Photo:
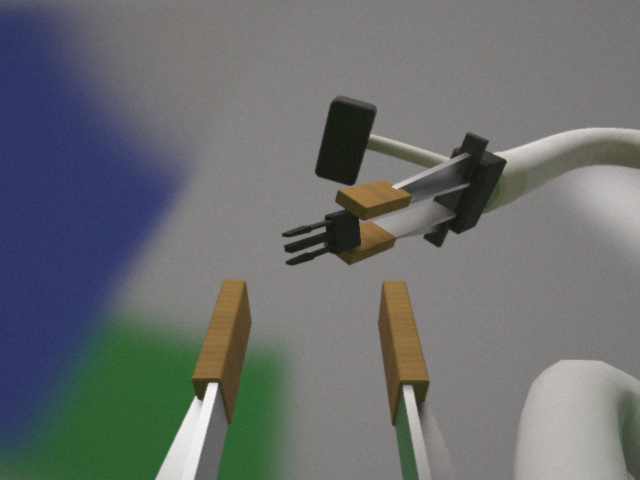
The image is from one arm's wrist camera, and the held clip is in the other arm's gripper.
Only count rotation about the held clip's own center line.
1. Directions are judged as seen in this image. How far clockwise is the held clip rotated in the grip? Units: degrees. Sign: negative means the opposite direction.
-26

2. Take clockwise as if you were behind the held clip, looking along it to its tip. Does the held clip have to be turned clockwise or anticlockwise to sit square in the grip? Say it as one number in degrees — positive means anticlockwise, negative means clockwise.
26
